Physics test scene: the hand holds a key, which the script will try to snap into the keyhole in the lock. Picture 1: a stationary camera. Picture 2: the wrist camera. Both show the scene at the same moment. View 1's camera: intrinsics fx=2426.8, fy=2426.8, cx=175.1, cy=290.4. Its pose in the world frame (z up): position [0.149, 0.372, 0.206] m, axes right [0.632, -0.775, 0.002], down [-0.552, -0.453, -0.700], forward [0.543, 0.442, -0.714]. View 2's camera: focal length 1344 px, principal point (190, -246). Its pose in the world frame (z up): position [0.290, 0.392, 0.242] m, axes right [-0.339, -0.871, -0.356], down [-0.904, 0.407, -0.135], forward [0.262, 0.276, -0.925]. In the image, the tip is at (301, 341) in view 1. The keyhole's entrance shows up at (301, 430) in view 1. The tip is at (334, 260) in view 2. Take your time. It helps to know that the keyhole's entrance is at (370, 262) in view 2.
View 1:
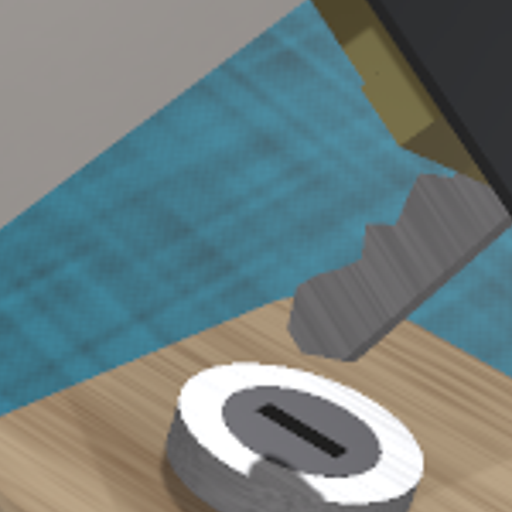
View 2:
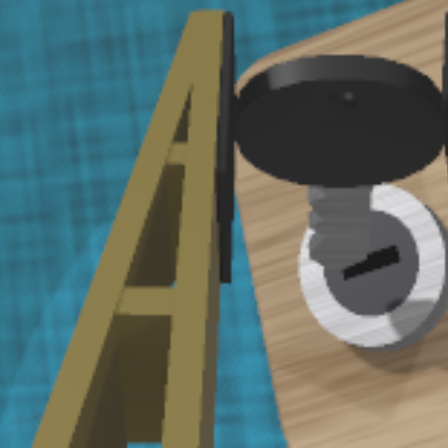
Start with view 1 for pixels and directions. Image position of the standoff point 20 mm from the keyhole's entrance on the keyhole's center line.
(367, 233)
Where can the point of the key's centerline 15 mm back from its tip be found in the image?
(420, 235)
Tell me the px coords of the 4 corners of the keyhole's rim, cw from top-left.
(254, 410), (269, 403), (349, 451), (335, 459)
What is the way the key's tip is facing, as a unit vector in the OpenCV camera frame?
[-0.64, 0.60, 0.47]
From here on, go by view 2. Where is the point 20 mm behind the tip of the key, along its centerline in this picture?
(337, 190)
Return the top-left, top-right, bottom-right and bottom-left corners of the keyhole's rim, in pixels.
(340, 263), (396, 244), (401, 261), (344, 280)
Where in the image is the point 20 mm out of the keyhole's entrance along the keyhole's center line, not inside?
(315, 231)
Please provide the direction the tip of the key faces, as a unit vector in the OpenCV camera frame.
[0.06, 0.71, 0.70]
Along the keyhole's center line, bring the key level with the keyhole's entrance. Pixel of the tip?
(356, 272)
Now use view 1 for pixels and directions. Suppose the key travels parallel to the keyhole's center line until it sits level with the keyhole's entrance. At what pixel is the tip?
(276, 419)
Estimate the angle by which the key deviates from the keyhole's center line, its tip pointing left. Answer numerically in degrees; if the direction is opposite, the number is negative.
27
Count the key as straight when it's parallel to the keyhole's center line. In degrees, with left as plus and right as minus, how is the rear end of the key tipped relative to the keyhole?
-27°
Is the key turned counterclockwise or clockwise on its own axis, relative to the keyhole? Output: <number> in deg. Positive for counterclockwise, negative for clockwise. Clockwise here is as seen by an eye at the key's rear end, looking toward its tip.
-10
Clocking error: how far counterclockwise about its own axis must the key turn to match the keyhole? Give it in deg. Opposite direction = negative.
10
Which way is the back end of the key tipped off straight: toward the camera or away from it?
The back end is tipped toward the camera.
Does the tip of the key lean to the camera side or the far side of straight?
It leans to the far side, by 4°.
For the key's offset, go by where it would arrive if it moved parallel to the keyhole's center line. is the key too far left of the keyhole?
yes
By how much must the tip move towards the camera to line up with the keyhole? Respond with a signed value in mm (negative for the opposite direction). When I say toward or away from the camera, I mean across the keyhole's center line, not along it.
0.4
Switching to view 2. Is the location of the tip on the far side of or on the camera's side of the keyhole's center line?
far side
